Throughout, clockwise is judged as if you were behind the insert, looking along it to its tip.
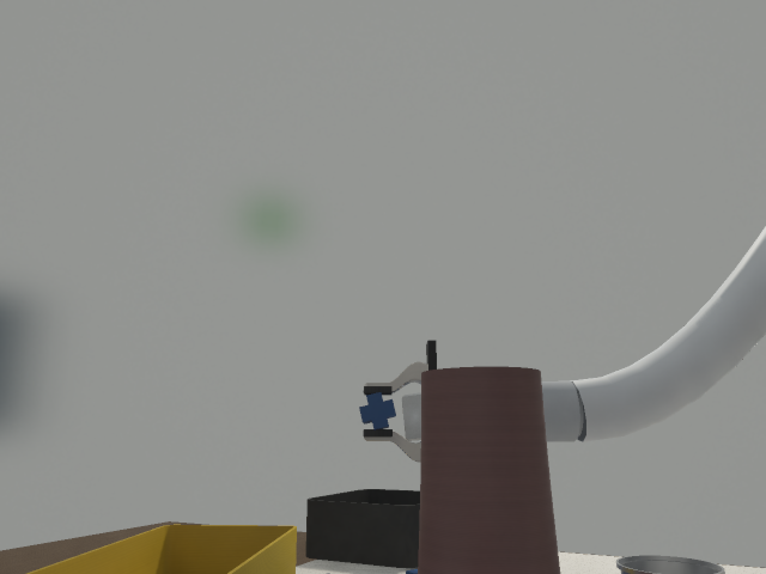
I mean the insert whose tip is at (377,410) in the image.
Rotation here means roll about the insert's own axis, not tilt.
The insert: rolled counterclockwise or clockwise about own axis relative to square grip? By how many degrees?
13 degrees clockwise

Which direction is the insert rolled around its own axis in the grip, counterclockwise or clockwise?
Clockwise
